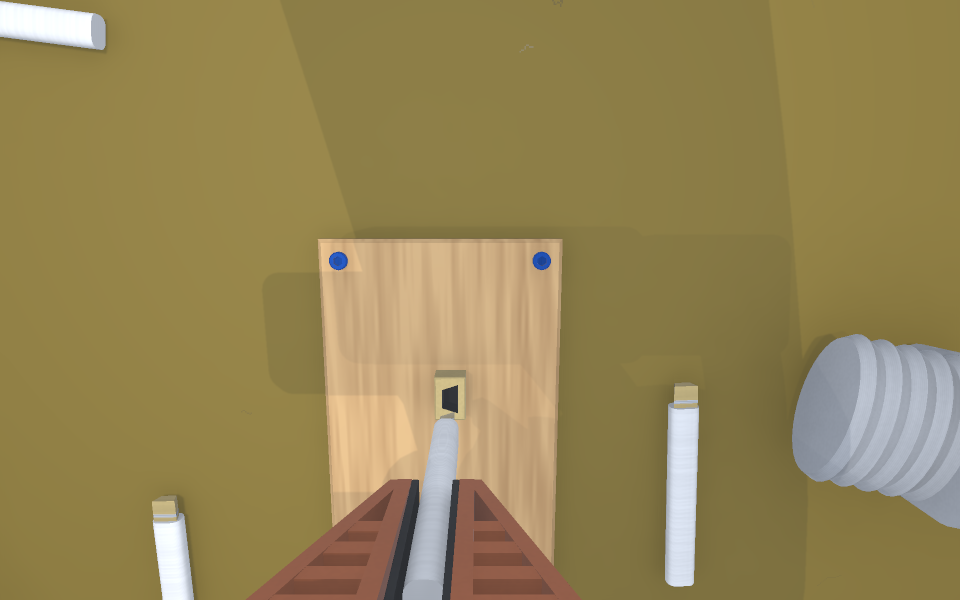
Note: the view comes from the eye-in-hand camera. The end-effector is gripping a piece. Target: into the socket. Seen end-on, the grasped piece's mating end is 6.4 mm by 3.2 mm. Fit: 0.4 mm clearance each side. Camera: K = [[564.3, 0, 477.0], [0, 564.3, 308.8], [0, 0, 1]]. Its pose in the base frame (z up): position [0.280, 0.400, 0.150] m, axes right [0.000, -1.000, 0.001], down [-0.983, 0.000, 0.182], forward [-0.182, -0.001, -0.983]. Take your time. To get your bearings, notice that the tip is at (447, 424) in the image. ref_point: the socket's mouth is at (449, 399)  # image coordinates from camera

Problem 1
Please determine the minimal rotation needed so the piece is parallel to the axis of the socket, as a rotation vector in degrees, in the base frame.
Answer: [0, 0, 0]
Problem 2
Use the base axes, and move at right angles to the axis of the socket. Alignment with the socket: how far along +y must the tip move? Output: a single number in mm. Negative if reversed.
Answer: 0
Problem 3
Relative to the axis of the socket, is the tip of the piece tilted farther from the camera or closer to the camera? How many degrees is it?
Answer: 0°
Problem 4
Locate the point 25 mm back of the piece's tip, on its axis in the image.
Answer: (440, 476)
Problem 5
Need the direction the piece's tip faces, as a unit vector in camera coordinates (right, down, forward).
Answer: [0.00, -0.18, 0.98]
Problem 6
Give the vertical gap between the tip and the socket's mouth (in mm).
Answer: 17
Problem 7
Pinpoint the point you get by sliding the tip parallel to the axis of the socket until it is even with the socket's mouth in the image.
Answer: (451, 399)
